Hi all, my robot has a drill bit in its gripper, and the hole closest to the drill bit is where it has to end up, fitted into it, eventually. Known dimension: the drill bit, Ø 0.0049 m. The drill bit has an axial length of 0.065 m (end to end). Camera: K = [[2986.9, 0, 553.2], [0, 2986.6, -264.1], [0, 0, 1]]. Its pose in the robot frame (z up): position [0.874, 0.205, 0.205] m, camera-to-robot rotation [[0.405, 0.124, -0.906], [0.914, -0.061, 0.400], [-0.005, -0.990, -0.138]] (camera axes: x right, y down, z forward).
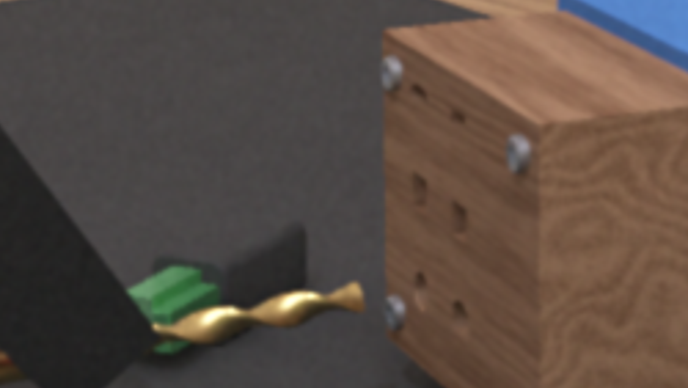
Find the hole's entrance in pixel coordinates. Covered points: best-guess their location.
(421, 290)
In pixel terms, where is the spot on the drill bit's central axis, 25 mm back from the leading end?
(199, 328)
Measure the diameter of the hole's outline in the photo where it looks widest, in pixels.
38
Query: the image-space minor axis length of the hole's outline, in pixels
13
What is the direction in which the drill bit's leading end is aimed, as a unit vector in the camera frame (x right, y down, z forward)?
[0.90, -0.10, 0.43]
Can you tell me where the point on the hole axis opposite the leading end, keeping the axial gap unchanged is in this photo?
(362, 299)
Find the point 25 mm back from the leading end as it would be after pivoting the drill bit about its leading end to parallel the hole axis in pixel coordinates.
(196, 321)
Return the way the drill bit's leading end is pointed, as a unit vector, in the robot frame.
[-0.04, 1.00, 0.03]
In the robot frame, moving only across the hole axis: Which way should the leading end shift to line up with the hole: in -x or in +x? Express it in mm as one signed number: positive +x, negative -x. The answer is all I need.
+0.9
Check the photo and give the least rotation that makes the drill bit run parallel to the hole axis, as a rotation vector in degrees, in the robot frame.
[-2, 0, -2]
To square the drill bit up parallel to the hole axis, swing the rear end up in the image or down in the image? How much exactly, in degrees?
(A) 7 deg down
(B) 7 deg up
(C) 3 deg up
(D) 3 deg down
C
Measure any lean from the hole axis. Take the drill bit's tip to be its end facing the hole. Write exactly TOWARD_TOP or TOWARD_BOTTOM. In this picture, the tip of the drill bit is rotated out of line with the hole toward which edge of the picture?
TOWARD_TOP
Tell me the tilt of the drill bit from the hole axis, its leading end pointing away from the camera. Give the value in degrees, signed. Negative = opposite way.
+2
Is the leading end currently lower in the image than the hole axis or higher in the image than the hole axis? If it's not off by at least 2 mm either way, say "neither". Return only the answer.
neither
